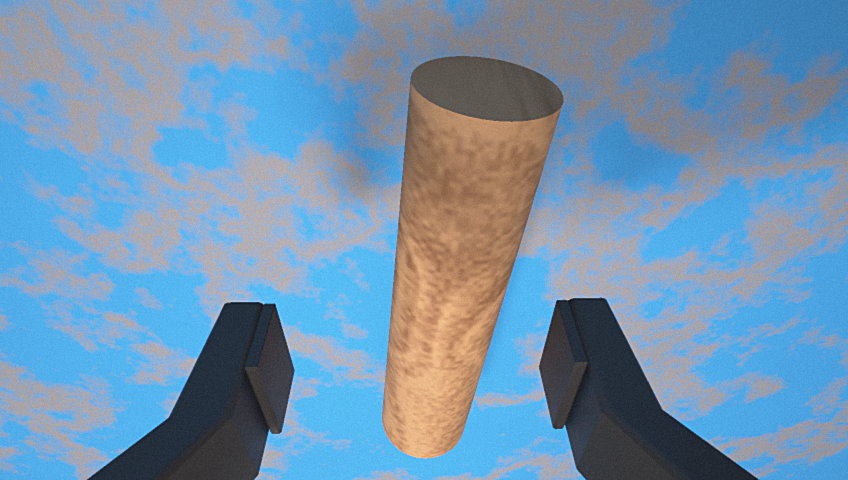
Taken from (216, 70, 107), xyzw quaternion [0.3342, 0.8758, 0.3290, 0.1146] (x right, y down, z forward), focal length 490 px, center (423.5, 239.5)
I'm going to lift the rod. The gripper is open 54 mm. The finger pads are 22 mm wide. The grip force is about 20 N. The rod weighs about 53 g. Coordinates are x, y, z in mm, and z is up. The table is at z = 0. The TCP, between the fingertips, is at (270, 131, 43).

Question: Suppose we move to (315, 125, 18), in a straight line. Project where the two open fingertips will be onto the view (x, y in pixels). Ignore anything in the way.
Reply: (183, 324) and (377, 321)

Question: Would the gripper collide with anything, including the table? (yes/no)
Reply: yes

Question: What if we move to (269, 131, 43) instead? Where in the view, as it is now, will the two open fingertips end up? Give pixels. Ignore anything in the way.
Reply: (288, 336) and (549, 332)

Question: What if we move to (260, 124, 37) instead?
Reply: (294, 276) and (562, 273)

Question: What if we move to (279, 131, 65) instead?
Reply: (230, 457) and (528, 452)

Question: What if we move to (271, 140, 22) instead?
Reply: (328, 286) and (544, 283)

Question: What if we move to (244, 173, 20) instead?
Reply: (494, 297) and (698, 295)

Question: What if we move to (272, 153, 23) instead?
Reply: (363, 318) and (568, 316)

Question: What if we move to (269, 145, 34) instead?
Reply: (344, 332) and (574, 329)
